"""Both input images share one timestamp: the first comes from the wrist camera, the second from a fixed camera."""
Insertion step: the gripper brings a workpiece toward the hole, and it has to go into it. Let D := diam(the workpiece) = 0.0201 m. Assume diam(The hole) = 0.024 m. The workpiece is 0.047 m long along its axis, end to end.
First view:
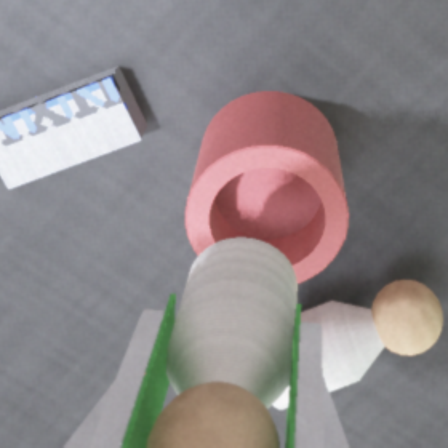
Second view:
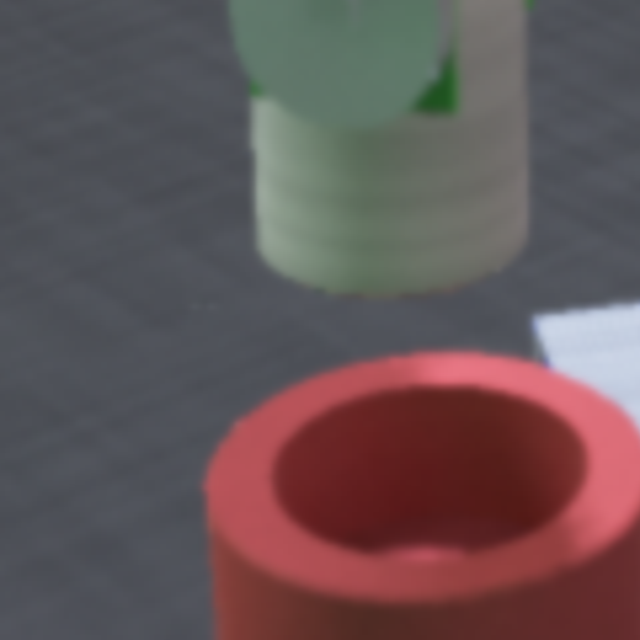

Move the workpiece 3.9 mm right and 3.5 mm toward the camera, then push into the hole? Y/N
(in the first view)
No. Swing the workpiece's tail end 3° right, pivoting on its leading end. Then make that move, and push it straight in.
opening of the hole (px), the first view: (267,220)
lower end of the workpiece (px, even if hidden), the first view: (243,283)
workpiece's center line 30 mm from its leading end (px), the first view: (221,407)
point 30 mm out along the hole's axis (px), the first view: (264,314)
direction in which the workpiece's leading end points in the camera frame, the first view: [0.02, -0.31, 0.95]
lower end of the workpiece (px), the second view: (393,240)
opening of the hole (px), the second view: (430,467)
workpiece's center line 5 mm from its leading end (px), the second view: (392,179)
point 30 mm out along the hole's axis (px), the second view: (417,110)
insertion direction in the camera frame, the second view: [0.00, 0.93, 0.37]
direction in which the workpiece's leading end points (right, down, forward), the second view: [-0.01, 0.95, 0.32]
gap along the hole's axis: 16.9 mm
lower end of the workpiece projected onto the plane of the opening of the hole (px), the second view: (401,434)
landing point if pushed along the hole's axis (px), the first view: (247,234)
